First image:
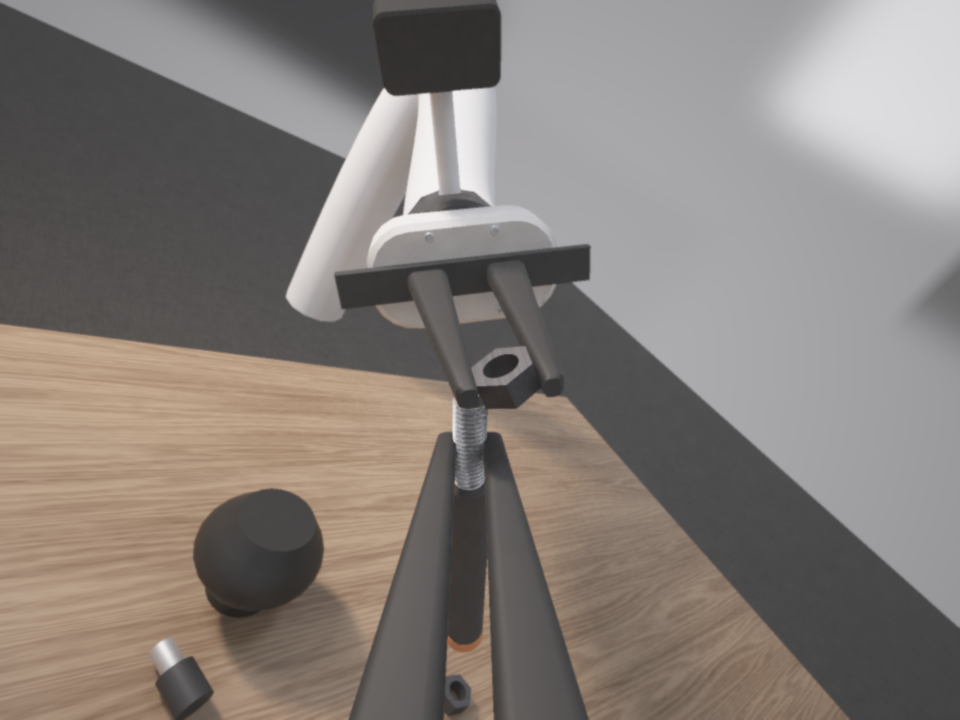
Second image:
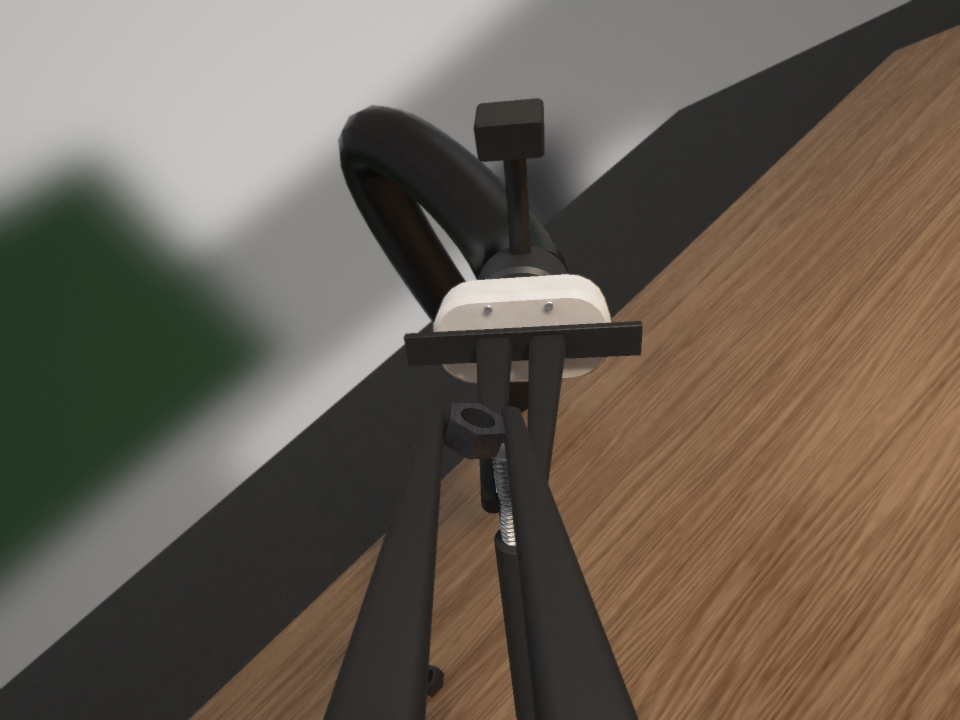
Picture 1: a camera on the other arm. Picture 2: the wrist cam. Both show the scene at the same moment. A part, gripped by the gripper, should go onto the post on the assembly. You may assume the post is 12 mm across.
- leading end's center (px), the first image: [511, 389]
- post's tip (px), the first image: [470, 398]
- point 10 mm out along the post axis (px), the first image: [471, 373]
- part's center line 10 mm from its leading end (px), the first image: [500, 366]
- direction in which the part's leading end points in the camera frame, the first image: [0.36, 0.78, 0.52]
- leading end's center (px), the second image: [469, 442]
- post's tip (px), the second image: [508, 450]
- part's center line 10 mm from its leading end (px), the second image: [477, 418]
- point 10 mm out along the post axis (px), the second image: [505, 425]
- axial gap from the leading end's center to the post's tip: 3.9 mm
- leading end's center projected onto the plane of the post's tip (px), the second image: [470, 451]
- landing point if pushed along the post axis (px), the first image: [510, 399]
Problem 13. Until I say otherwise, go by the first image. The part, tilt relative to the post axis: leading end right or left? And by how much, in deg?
right, 23.1°
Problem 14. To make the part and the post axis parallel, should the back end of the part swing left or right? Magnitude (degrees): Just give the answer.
right, 23.1°
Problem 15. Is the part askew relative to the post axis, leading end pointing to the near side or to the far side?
far side
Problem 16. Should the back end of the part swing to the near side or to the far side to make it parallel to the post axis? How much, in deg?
far side, 2.6°
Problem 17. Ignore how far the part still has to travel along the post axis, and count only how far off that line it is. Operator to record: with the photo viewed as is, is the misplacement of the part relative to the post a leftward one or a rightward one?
Rightward
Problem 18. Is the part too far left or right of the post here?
right
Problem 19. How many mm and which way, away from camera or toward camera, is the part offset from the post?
0.9 mm away from the camera.
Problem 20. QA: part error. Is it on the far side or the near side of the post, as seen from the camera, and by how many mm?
Far side, 0.9 mm
